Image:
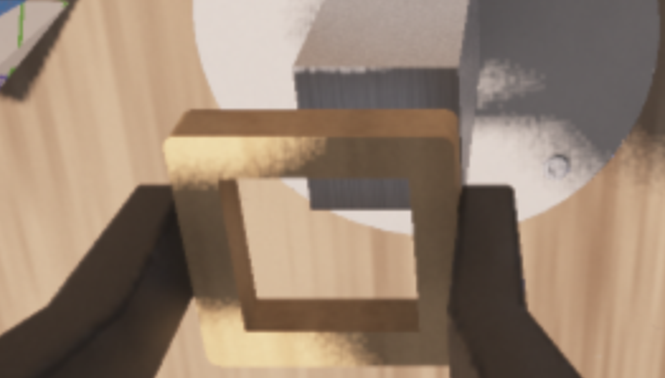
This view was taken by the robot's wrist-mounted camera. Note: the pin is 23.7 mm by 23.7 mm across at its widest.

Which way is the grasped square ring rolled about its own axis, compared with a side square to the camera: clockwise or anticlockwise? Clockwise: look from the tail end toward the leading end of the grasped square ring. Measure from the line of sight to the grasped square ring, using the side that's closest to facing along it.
anticlockwise
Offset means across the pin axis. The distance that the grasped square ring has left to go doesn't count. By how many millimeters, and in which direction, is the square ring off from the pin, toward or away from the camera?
9.1 mm away from the camera
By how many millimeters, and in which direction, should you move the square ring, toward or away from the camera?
9.1 mm toward the camera
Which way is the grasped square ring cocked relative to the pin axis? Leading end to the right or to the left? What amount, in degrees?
0 degrees
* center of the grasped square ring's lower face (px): [332, 227]
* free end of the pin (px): [381, 141]
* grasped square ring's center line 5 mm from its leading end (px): [326, 246]
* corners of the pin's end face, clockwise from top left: [291, 67], [458, 67], [464, 210], [310, 210]
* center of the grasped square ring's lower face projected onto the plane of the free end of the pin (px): [344, 186]
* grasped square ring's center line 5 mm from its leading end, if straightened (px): [326, 246]
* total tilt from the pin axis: 0 degrees
